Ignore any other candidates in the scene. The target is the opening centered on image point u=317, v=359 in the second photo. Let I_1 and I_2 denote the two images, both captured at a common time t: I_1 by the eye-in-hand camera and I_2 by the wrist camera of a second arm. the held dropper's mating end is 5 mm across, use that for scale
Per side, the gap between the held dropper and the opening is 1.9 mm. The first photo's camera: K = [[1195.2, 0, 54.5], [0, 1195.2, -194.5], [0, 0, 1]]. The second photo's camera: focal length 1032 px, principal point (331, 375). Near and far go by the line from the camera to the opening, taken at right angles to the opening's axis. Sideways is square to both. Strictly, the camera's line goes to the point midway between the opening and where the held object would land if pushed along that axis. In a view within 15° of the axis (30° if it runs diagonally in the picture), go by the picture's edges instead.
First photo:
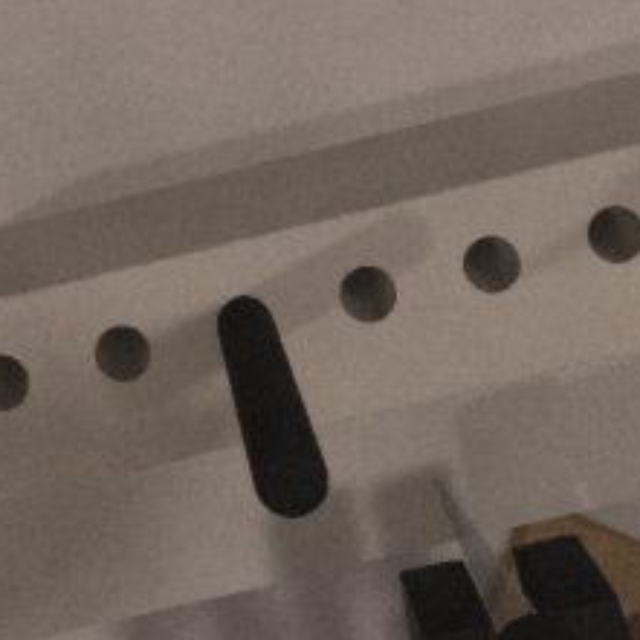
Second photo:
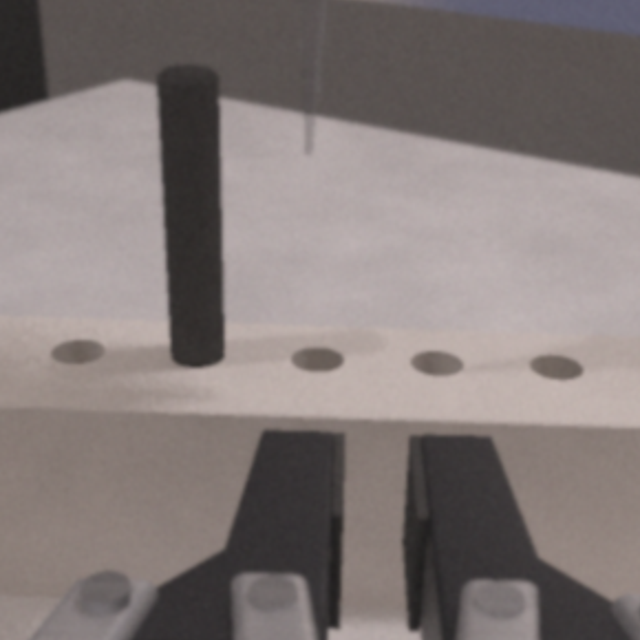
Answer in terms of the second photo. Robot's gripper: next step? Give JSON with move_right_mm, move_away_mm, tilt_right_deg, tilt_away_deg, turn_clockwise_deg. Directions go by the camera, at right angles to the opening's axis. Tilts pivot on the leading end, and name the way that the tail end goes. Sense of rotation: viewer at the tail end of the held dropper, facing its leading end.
{"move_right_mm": 2.1, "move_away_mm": 8.5, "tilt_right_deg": -1, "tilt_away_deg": -2, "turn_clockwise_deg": 0}
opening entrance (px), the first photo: (368, 294)
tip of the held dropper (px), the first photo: (437, 480)
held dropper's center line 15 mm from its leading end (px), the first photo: (475, 548)
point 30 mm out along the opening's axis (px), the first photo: (420, 383)
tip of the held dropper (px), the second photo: (308, 154)
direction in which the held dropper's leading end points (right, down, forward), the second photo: [-0.04, 0.89, 0.45]
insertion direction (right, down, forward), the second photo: [-0.03, 0.88, 0.48]
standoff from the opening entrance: 36.6 mm
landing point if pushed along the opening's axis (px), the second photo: (303, 384)
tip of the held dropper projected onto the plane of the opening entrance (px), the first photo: (370, 352)

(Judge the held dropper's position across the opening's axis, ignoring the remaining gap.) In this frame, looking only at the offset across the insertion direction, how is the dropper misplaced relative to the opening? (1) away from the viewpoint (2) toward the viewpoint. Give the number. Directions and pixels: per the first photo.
1

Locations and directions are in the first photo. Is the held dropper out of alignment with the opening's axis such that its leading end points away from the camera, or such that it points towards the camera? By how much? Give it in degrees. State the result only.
2° away
